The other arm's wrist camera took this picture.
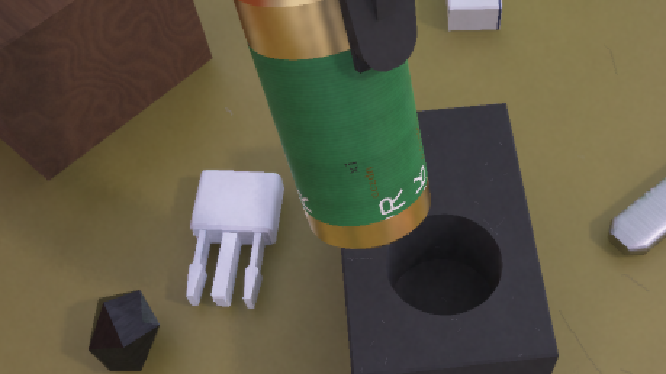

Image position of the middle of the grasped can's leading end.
(371, 214)

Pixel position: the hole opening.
(444, 263)

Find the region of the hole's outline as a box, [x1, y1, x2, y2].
[385, 214, 502, 315]

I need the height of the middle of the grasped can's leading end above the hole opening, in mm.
25.2 mm

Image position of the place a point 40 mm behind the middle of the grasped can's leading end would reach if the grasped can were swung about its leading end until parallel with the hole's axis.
(354, 64)

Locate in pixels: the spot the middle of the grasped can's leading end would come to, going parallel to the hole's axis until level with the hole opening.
(378, 277)

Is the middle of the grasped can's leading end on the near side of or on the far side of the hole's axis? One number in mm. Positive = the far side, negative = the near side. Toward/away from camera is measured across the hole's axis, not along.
-3.3

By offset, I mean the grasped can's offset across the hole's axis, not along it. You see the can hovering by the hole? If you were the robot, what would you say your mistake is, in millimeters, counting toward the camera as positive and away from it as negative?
+3.3 mm

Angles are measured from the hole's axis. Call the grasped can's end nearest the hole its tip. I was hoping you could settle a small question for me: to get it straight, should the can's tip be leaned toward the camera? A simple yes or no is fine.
No

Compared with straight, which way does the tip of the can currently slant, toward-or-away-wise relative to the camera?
Toward the camera

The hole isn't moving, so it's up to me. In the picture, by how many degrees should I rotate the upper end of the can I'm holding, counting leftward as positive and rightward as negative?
-8°

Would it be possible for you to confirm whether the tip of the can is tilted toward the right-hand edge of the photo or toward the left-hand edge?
It is tilted toward the right-hand edge.

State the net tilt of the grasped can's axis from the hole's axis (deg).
19 degrees
